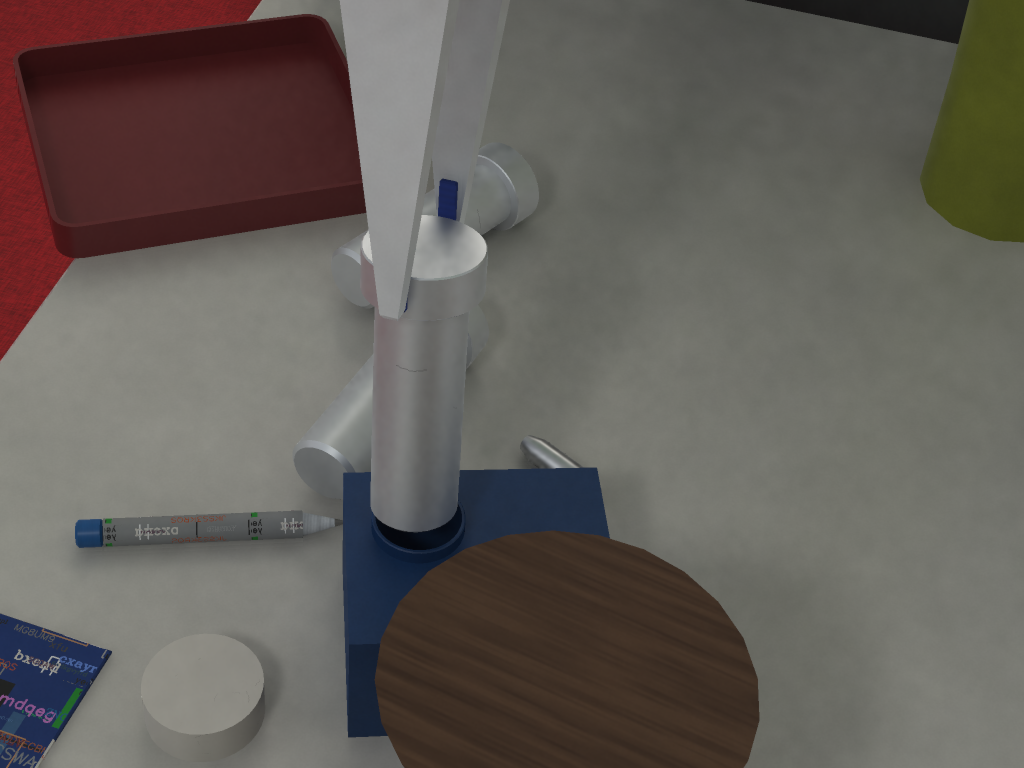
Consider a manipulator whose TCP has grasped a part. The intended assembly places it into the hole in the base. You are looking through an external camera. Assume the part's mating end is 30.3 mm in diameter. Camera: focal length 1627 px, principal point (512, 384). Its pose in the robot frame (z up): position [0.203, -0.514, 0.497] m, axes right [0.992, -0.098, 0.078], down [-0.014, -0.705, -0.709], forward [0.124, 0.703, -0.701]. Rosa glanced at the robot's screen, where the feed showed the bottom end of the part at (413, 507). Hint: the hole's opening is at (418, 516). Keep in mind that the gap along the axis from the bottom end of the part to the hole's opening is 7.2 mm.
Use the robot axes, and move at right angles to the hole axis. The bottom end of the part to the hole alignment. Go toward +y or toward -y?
+y
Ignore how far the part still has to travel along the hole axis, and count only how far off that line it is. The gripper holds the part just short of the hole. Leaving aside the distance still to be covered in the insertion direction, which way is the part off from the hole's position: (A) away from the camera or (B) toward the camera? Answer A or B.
B
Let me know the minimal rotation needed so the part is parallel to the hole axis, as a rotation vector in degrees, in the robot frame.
[9, 0, 0]
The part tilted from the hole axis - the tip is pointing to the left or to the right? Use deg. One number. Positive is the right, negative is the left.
+0.6
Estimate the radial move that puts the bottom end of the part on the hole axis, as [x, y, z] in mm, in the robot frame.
[2.2, 2.1, 0.0]
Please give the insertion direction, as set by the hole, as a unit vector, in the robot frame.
[0.00, 0.00, -1.00]
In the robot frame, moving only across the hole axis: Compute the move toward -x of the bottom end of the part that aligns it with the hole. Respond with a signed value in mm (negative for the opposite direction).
-2
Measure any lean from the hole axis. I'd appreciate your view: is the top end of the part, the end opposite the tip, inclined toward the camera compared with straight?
No
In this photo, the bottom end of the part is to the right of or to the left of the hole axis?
left
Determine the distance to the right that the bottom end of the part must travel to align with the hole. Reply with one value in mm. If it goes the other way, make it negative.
+2
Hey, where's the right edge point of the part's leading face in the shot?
(451, 509)
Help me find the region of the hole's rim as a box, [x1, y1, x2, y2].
[375, 484, 462, 549]
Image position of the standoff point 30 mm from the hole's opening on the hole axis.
(422, 458)
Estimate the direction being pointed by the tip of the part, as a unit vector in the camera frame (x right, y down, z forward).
[-0.07, 0.82, 0.57]
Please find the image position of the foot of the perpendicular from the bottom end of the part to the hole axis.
(419, 502)
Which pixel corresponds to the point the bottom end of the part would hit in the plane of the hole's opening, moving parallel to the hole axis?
(413, 521)
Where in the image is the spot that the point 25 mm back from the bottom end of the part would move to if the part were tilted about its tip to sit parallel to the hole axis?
(416, 459)
